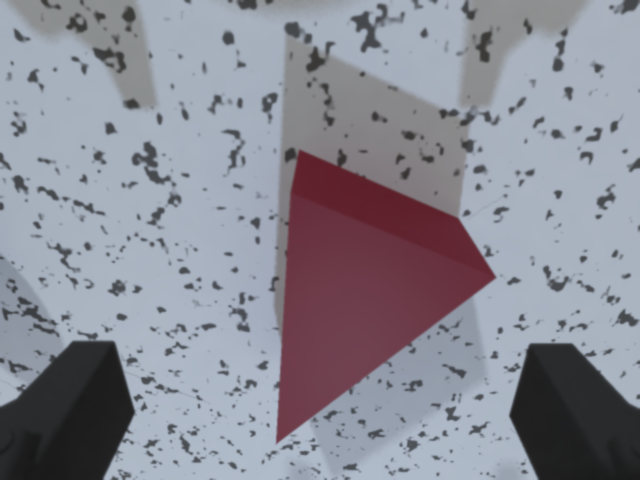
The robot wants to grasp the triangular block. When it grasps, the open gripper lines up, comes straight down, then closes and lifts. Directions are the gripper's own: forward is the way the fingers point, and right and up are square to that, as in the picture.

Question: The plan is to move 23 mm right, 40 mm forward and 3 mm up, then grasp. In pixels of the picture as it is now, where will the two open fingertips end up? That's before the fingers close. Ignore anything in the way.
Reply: (266, 261) and (548, 262)

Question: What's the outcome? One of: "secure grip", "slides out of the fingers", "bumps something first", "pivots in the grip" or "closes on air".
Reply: secure grip

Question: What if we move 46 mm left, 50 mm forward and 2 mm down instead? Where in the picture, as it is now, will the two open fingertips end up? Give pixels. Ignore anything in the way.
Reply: (45, 259) and (299, 260)

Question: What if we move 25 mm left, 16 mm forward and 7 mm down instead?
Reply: (55, 352) and (379, 354)

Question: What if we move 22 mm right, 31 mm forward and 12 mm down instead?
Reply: (261, 326) and (547, 328)

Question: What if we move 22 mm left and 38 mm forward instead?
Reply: (102, 276) and (382, 277)

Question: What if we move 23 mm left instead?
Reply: (11, 378) and (400, 381)
